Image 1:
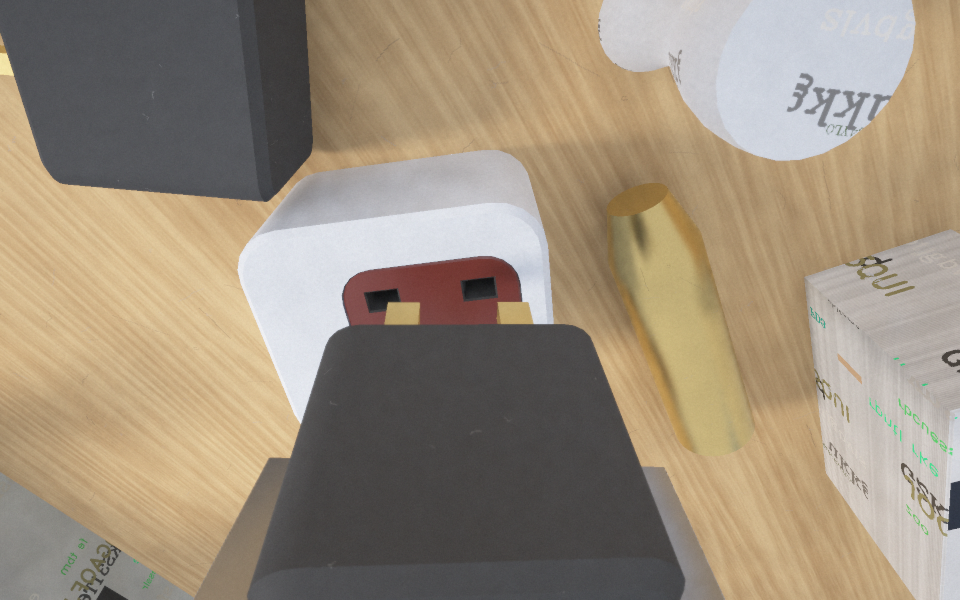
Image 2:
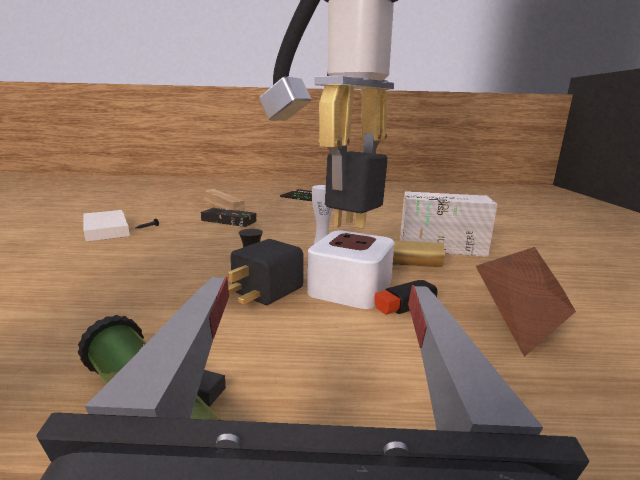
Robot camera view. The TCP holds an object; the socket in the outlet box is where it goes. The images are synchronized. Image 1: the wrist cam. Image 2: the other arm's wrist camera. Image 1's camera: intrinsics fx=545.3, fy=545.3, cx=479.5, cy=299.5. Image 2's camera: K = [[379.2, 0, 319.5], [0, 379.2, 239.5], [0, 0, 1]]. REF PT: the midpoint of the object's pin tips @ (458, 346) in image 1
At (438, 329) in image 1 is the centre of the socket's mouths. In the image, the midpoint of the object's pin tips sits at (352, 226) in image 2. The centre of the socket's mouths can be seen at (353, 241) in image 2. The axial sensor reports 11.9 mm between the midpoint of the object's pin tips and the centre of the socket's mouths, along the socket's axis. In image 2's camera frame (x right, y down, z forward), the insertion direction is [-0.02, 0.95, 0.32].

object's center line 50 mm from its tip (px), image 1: (465, 567)
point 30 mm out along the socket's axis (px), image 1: (430, 419)
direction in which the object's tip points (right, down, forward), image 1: [-0.05, -0.52, 0.85]
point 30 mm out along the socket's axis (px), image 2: (354, 208)
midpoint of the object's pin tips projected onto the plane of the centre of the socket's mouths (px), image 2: (352, 239)
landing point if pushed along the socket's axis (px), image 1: (459, 316)

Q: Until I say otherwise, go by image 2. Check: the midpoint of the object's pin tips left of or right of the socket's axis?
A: left

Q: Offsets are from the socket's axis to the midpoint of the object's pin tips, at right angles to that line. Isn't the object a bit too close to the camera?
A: No

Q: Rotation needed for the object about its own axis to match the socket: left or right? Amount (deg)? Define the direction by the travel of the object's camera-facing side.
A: right, 9.3°

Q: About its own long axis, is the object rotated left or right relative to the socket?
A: left

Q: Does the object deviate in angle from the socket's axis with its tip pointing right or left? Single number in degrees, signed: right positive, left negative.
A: -1.4

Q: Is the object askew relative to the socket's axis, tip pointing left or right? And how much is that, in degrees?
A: left, 1.4°

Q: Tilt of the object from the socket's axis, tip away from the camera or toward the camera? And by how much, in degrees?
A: toward, 1.7°
